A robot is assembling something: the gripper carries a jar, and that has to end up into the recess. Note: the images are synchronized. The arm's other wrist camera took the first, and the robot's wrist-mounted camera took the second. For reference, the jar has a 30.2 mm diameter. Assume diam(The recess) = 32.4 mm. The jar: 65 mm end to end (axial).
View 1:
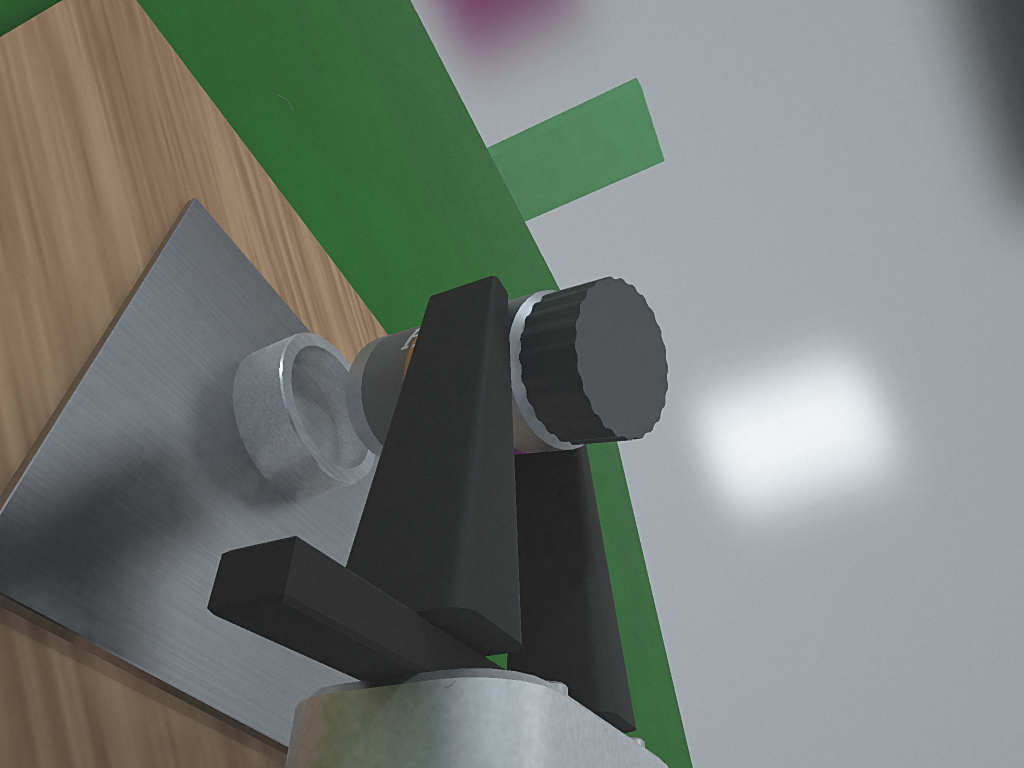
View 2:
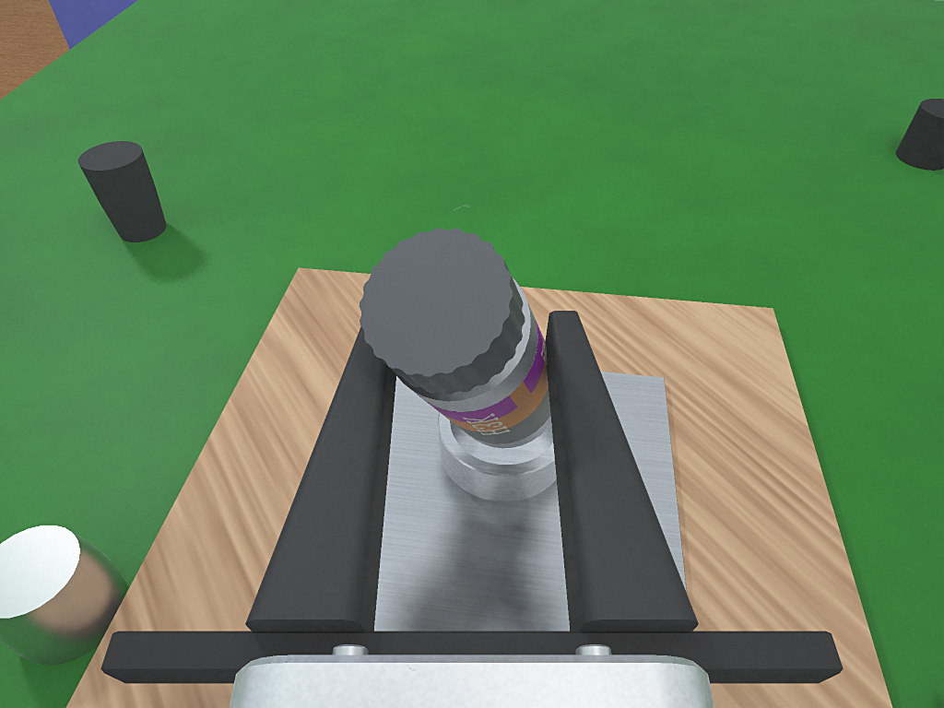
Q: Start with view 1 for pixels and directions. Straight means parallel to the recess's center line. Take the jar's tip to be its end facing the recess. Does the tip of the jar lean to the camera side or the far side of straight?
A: It leans to the far side, by 28°.
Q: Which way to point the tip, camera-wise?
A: Toward the camera.
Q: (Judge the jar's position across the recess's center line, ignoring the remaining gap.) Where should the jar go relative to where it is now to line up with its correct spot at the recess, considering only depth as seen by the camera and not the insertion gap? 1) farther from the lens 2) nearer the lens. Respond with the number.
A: 1
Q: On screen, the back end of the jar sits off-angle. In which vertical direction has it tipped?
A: Down
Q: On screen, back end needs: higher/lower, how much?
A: Higher, 6°
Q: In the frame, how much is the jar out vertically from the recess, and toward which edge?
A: 3.9 mm, toward the bottom edge
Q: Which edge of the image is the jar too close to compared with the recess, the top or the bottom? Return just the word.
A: bottom
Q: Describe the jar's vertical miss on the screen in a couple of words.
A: Too far down
